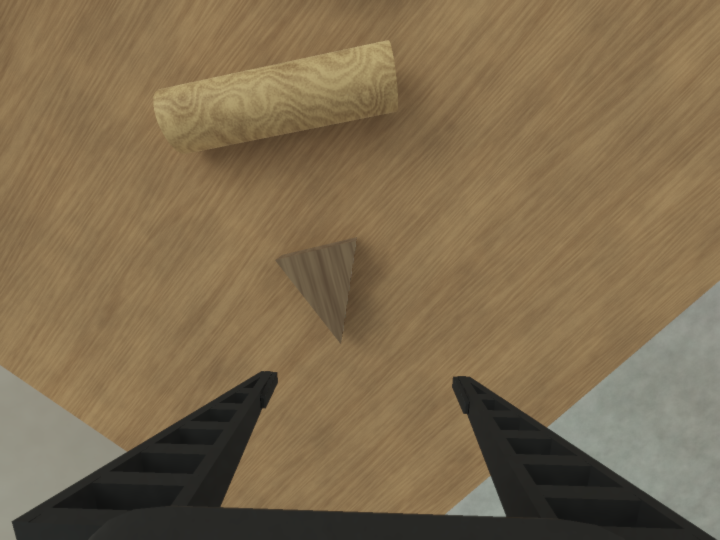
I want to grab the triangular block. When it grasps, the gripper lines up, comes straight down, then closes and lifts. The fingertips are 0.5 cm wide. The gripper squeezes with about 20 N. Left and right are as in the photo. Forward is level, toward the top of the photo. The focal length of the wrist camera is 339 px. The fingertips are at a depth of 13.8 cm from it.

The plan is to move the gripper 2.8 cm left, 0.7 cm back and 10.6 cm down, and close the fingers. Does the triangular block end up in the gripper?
No.

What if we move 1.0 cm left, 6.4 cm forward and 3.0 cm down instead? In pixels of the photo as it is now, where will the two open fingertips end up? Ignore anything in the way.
[266, 215] and [423, 217]

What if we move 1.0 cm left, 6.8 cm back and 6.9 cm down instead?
[295, 414] and [404, 417]

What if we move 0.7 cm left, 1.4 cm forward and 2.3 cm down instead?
[274, 323] and [426, 327]

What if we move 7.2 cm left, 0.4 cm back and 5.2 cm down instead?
[176, 333] and [301, 336]

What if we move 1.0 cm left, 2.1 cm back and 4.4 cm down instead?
[282, 369] and [411, 372]

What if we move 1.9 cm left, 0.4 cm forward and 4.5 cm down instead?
[263, 325] and [395, 328]

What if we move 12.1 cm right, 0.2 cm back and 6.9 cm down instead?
[508, 321] and [627, 324]

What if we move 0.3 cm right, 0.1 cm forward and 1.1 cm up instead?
[277, 390] and [467, 395]
